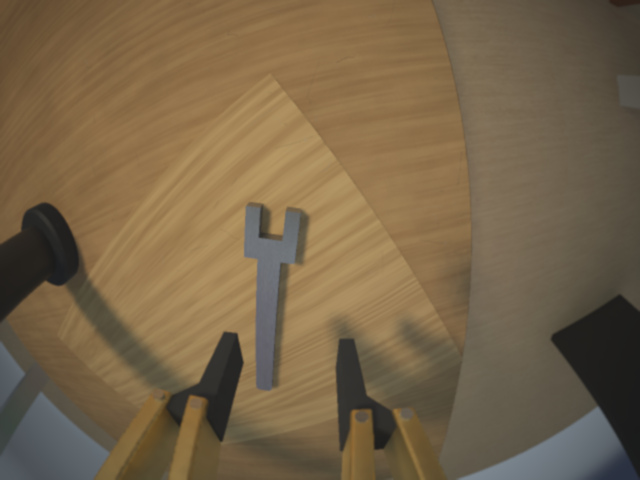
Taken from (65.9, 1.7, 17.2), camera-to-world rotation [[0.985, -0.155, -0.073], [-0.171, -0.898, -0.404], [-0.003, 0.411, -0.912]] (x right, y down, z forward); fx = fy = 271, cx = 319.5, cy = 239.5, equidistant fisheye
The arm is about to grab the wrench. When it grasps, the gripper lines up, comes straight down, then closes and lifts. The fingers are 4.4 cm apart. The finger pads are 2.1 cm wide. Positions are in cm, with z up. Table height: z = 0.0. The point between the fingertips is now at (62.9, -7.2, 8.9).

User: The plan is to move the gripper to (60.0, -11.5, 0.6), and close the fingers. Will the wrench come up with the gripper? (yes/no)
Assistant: yes

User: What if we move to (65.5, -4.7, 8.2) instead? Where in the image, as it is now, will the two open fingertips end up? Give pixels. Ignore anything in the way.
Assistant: (284, 290) and (391, 292)

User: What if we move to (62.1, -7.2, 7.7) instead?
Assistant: (233, 332) and (321, 338)

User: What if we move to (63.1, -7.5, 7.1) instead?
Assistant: (255, 327) and (341, 331)

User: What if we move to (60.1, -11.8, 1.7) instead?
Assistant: (249, 324) and (305, 327)
